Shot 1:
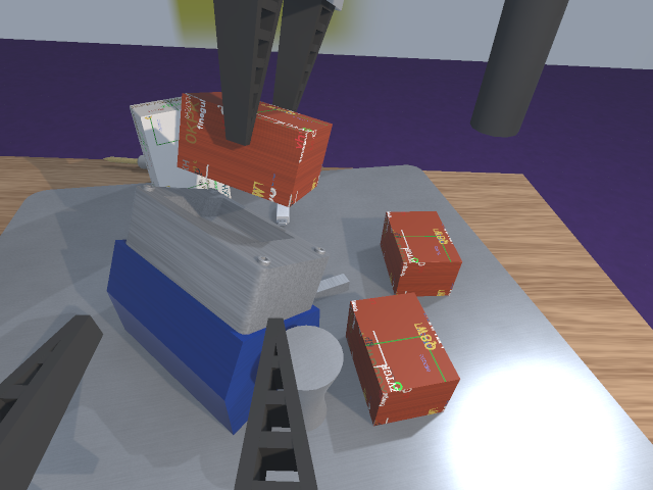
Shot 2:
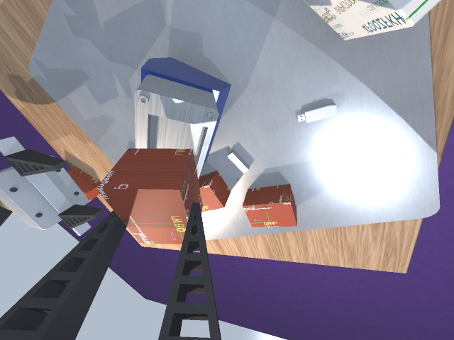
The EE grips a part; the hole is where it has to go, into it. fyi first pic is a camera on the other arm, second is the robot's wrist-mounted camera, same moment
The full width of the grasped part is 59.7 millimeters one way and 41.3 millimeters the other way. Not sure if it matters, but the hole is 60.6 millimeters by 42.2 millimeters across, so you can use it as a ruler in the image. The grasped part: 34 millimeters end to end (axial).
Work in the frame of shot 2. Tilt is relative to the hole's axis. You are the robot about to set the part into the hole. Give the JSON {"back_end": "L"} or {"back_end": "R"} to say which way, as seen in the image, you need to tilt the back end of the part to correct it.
{"back_end": "R"}
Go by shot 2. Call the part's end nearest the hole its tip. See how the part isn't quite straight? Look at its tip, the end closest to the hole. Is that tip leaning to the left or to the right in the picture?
Right
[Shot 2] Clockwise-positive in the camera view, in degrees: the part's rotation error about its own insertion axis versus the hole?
-20°
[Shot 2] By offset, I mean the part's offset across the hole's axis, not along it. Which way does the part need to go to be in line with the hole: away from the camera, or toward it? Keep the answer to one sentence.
It needs to go toward the camera.
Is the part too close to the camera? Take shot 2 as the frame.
No.
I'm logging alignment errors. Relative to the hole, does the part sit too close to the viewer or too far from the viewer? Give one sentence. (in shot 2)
It sits too far from the viewer.
